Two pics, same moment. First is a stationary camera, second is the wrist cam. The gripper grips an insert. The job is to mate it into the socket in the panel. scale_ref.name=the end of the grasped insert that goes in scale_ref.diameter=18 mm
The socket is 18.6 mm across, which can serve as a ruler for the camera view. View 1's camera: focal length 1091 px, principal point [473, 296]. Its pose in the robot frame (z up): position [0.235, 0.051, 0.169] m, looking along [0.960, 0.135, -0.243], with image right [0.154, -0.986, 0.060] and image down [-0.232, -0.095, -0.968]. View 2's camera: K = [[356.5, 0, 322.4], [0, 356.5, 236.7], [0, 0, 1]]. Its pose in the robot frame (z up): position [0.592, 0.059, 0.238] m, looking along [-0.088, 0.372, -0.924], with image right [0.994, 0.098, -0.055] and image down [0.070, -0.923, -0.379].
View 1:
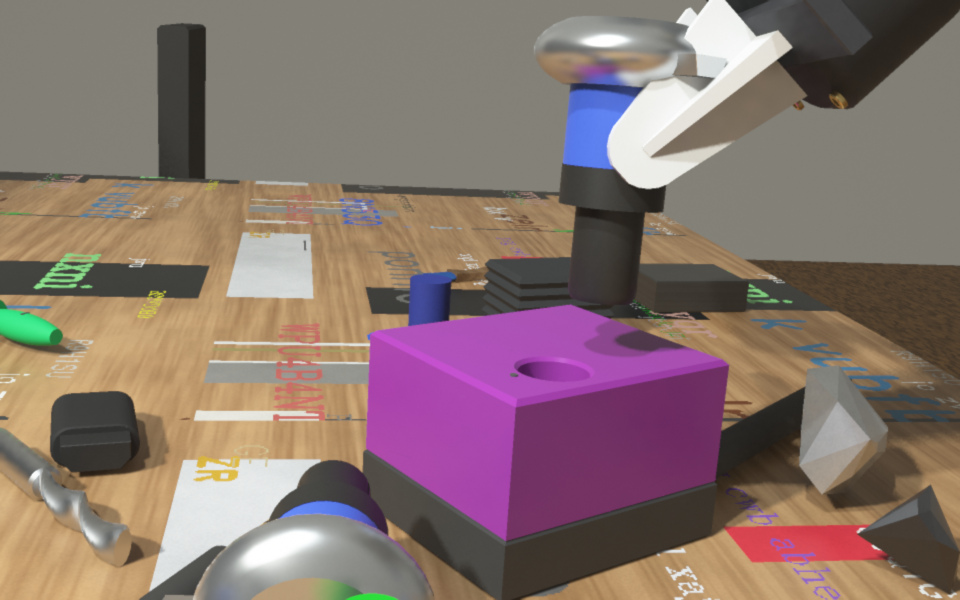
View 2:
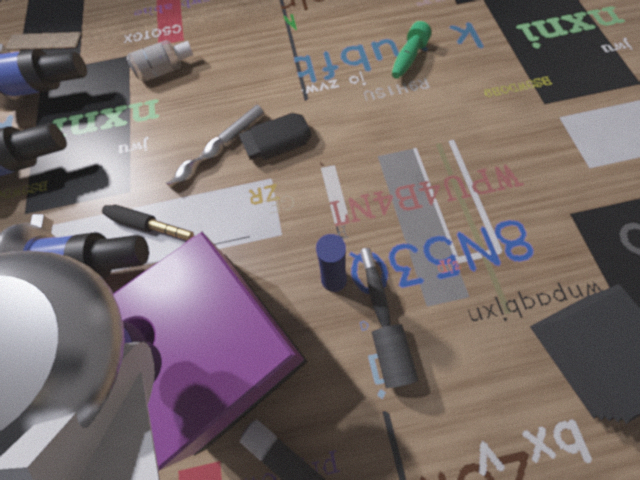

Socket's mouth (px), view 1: [554, 368]
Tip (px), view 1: [601, 299]
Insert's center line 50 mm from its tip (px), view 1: [620, 107]
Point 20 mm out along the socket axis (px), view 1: [560, 292]
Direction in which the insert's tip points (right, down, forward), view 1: [-0.08, 0.98, 0.16]
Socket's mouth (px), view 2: [132, 339]
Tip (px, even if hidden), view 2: [139, 366]
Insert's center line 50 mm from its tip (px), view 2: [46, 361]
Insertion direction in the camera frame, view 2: [0.05, 0.38, 0.92]
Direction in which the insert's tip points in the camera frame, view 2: [-0.03, 0.36, 0.93]
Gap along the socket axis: 15.6 mm
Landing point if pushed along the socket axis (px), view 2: [159, 368]
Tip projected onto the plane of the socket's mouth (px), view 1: [596, 356]

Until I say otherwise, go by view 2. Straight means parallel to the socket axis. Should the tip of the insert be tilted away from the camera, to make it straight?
No

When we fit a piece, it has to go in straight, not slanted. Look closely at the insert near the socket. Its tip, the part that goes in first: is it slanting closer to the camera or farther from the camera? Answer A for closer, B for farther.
B

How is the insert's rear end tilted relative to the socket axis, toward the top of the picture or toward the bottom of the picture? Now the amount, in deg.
0°

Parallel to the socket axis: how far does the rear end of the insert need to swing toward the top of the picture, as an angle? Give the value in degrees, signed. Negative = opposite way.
0

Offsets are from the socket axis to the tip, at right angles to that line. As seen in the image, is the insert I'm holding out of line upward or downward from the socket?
downward

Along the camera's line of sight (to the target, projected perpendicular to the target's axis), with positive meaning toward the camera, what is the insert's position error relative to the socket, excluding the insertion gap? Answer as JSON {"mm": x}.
{"mm": 15.2}

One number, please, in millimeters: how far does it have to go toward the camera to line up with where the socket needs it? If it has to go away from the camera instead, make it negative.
-15.2 mm
